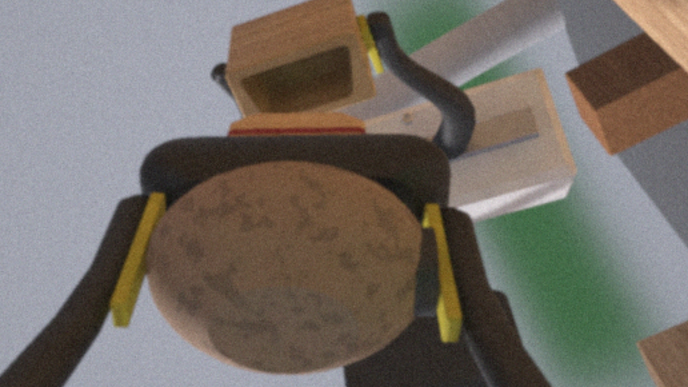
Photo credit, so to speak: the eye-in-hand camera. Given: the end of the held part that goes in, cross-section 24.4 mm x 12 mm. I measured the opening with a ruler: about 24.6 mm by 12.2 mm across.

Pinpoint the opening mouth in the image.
[301, 85]
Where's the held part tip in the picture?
[299, 133]
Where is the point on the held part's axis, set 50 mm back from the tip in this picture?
[285, 310]
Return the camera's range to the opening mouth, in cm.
16.5 cm
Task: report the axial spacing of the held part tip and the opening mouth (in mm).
23.5 mm
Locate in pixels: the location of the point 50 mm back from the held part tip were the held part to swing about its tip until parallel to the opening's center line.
[306, 330]
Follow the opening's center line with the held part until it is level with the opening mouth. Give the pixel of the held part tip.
[297, 75]
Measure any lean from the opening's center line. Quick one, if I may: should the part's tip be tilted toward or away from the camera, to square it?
Toward
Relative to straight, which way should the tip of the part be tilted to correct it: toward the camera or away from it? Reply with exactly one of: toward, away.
toward
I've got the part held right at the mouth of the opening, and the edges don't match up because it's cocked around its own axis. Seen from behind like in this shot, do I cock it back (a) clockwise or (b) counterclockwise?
b
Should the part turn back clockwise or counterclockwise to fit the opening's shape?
counterclockwise
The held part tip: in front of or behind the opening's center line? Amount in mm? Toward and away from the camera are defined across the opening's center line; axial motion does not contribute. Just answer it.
in front, 2.6 mm
